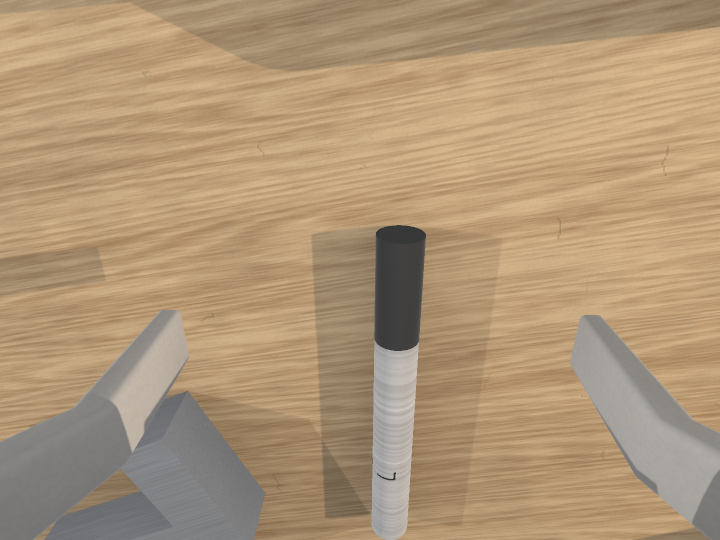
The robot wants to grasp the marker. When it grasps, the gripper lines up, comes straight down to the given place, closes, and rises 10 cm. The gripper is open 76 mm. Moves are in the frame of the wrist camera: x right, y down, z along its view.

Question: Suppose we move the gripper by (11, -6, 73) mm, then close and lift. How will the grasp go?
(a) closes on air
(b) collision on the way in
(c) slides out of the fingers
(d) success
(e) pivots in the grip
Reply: d
